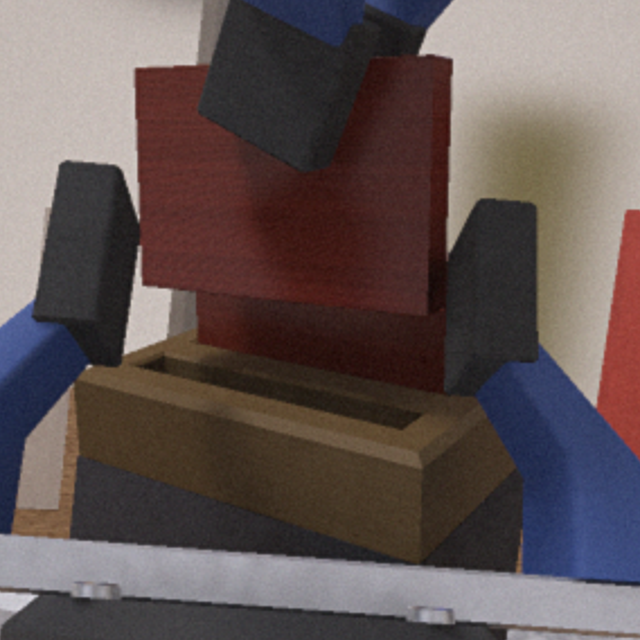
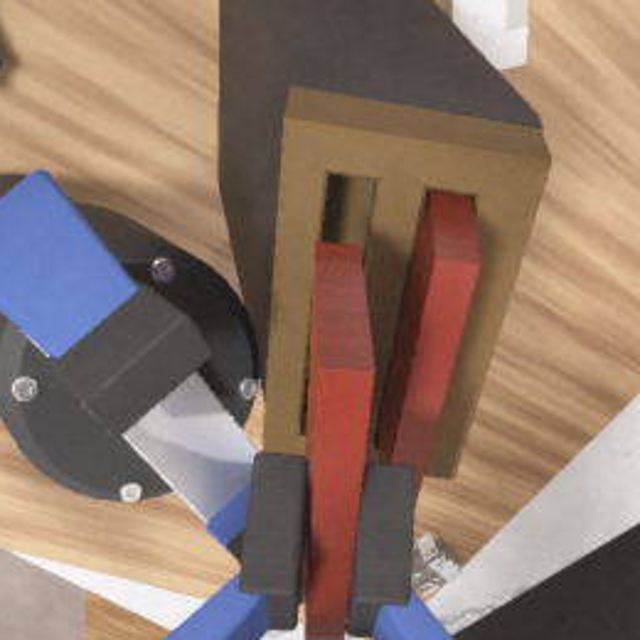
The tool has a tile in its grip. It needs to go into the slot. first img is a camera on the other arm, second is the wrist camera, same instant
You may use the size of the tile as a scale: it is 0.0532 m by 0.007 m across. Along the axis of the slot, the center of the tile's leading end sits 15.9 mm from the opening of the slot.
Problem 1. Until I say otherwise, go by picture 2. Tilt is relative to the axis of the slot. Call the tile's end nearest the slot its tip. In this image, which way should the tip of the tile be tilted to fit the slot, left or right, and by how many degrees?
Right, 4 degrees

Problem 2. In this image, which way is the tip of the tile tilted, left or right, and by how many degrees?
Left, 4 degrees

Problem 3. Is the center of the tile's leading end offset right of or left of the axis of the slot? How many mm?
left, 0.1 mm

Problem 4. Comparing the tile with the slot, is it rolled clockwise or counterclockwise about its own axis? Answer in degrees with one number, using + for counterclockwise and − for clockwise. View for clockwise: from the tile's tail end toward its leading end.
3

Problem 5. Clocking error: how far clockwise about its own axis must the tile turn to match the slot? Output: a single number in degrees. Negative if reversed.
3

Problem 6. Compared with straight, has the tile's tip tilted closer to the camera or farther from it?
Farther from the camera.

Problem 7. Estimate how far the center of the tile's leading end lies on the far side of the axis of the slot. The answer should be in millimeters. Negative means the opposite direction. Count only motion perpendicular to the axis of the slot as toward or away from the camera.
3.3

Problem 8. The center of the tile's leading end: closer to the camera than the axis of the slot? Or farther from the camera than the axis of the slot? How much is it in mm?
farther, 3.3 mm
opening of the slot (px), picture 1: [268, 385]
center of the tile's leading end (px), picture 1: [283, 297]
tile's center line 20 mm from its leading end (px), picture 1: [282, 172]
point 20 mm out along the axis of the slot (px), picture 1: [265, 270]
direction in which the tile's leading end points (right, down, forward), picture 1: [0.00, 0.98, 0.20]
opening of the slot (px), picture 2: [333, 326]
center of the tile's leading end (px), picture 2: [327, 390]
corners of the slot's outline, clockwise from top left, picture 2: [328, 174], [378, 182], [337, 442], [299, 437]
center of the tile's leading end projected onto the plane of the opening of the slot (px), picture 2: [331, 342]
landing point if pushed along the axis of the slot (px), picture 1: [284, 389]

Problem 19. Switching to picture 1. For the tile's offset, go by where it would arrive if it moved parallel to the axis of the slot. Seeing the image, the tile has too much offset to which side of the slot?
The right

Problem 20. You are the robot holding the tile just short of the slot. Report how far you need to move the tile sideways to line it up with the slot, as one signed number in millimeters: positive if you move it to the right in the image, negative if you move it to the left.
-2.7 mm
